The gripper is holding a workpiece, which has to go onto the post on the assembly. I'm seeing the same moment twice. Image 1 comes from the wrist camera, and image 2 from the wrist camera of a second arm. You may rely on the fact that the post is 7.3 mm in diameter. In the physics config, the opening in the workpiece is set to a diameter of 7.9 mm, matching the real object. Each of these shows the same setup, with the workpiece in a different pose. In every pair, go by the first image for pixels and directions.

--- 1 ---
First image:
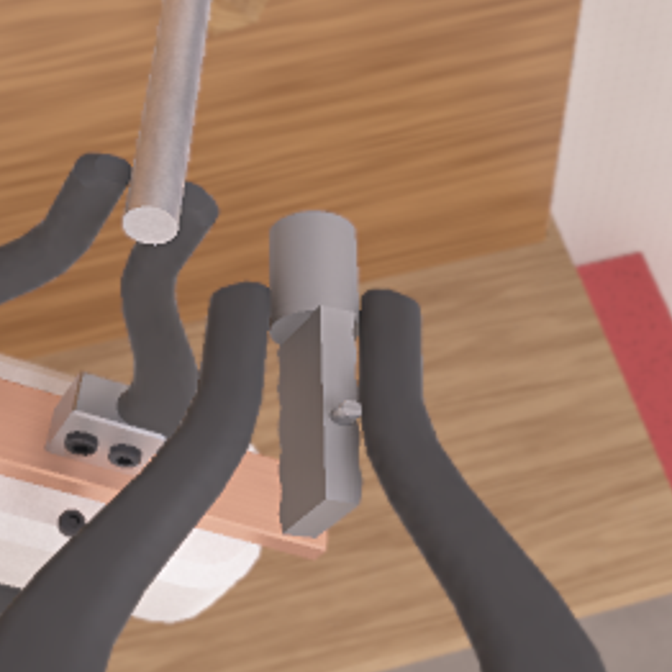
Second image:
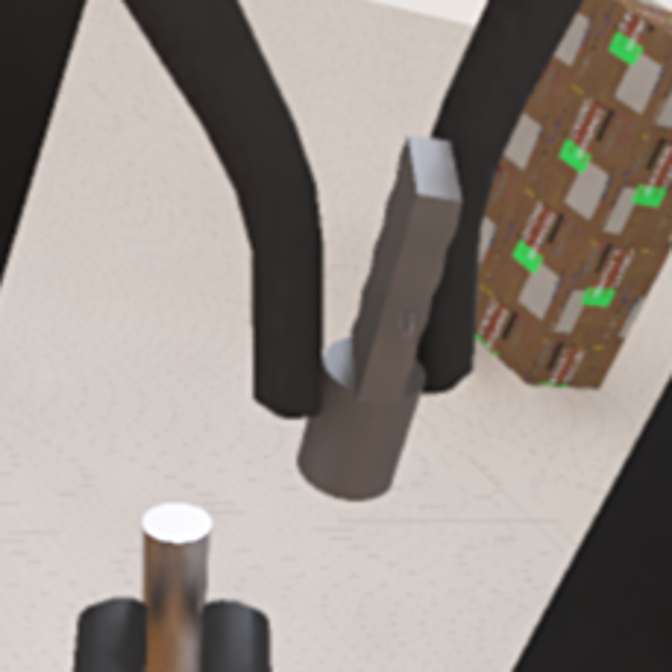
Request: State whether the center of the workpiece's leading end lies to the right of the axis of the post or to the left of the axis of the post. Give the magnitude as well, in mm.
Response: 21.1 mm right
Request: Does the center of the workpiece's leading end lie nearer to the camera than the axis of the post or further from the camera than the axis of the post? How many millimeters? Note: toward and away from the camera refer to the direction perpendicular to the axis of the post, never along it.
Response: 3.4 mm nearer
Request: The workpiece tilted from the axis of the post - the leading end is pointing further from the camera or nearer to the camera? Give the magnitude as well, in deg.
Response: 10° nearer
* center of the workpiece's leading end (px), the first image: (312, 232)
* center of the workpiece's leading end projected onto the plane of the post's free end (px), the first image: (312, 225)

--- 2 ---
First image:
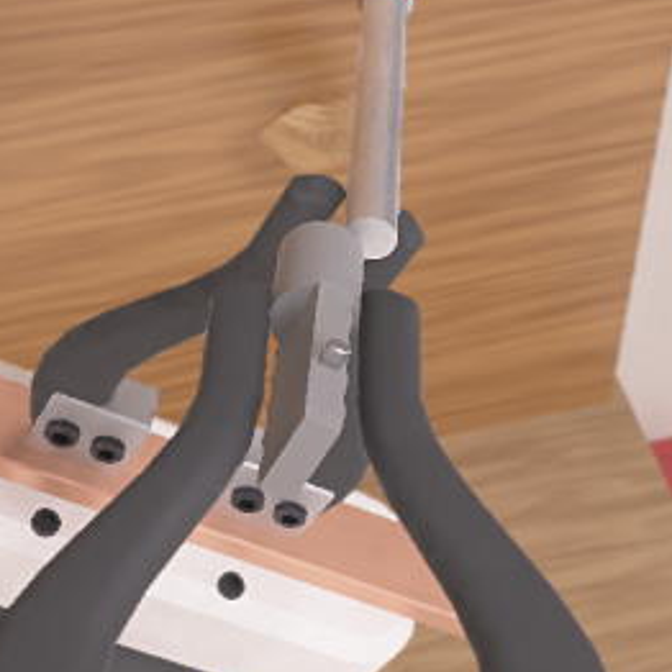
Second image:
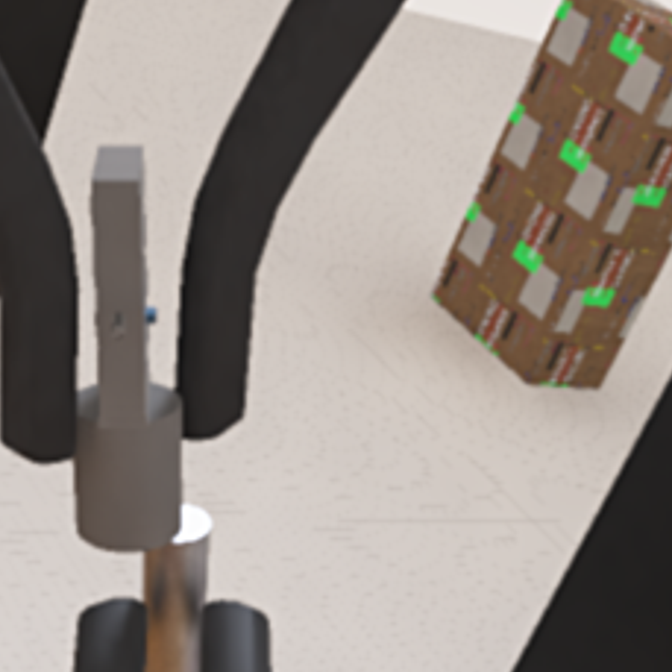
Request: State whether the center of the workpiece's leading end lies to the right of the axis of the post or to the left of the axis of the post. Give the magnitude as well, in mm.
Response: 6.2 mm left
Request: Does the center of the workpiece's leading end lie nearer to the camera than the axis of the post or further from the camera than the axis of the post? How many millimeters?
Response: 2.0 mm further
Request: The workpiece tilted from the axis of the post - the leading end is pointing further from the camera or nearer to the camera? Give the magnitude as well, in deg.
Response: 6° further
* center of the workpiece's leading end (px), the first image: (321, 255)
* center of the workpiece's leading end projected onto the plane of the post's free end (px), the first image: (322, 246)

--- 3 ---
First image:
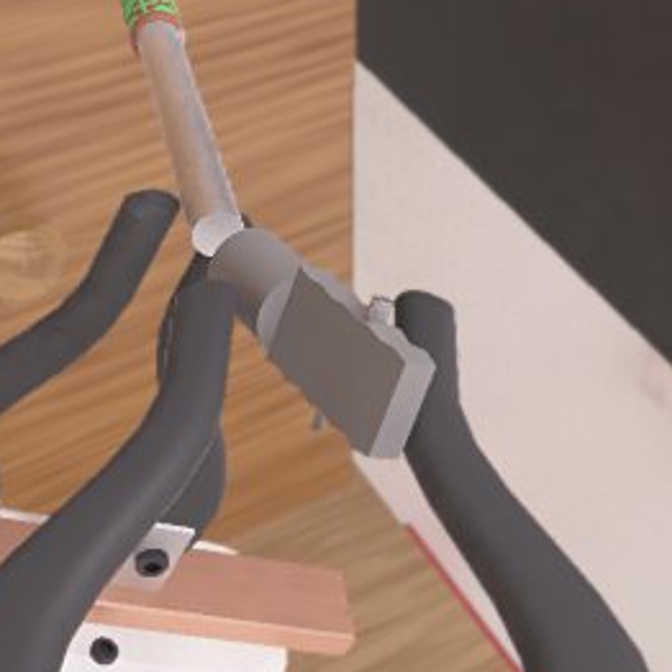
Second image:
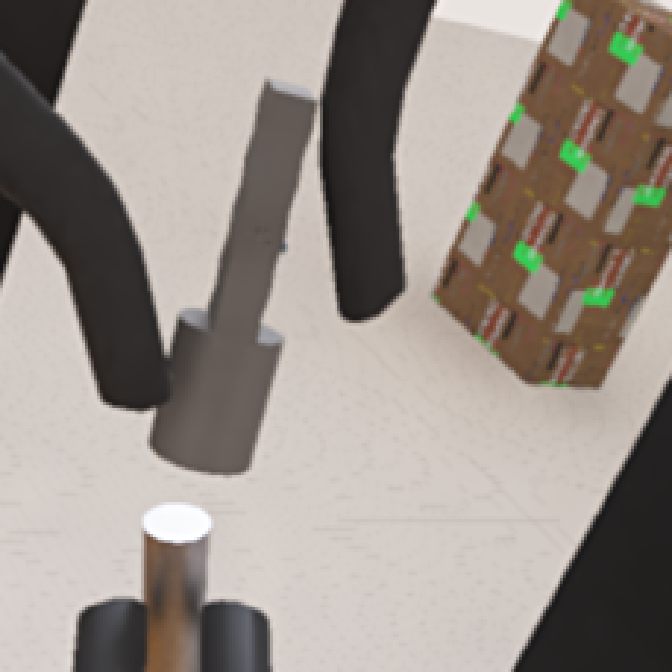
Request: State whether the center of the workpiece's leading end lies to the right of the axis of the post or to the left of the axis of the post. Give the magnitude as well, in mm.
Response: 2.1 mm right
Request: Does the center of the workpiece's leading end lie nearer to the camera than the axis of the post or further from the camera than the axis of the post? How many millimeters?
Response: 0.7 mm further
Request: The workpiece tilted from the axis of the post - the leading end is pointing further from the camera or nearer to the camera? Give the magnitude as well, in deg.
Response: 3° further
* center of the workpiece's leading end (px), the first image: (245, 266)
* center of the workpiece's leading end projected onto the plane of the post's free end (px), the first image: (234, 233)

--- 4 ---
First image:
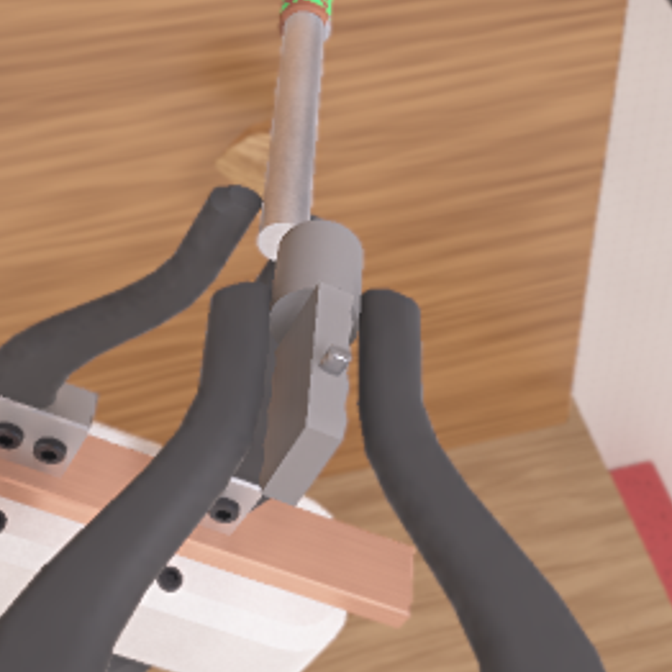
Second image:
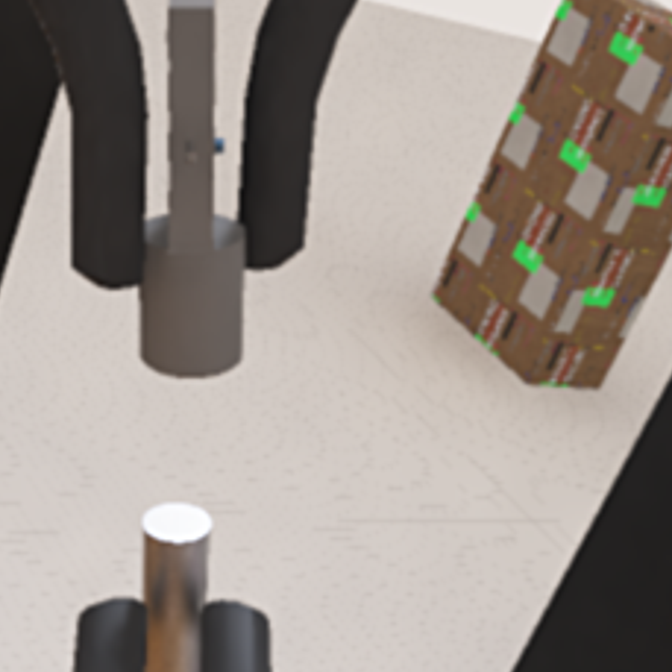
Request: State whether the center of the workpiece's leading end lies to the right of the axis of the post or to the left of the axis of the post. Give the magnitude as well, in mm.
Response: 5.3 mm right
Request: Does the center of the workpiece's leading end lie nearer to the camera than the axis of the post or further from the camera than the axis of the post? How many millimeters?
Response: 10.3 mm nearer
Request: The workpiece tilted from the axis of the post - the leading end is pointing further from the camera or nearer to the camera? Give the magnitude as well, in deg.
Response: 2° further
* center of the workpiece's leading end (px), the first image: (320, 252)
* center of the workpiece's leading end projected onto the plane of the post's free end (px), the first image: (324, 188)

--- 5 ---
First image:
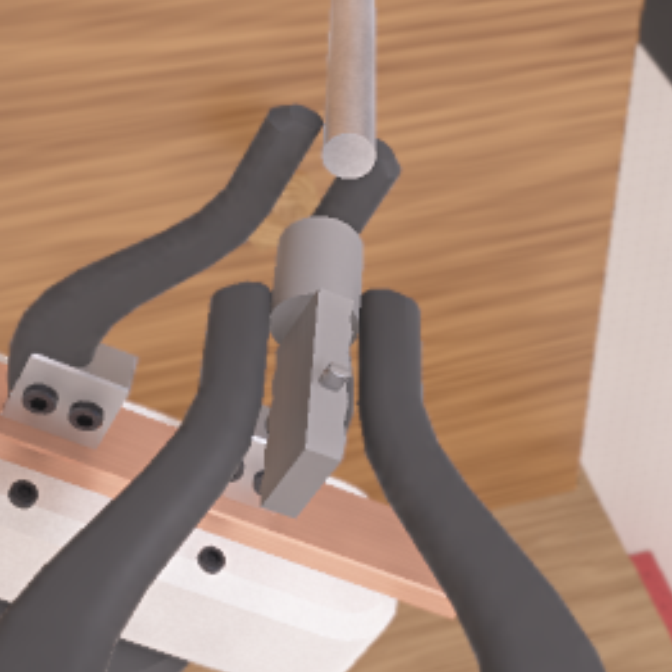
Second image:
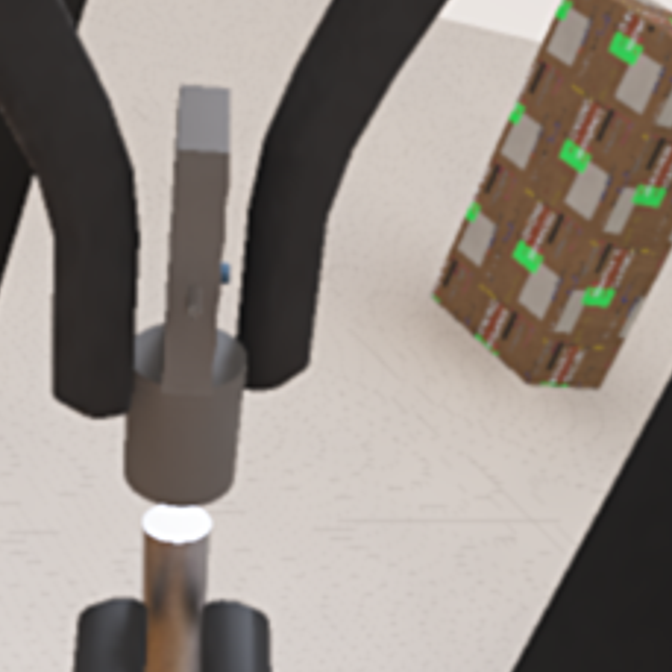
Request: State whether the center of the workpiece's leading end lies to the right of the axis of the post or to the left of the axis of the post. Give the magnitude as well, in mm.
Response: 3.3 mm left
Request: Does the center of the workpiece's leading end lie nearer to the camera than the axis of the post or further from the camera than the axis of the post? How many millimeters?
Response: 7.5 mm further
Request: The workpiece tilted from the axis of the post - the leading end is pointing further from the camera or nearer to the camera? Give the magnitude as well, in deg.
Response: 8° nearer
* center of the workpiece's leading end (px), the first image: (320, 247)
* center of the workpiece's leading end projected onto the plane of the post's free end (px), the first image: (323, 201)
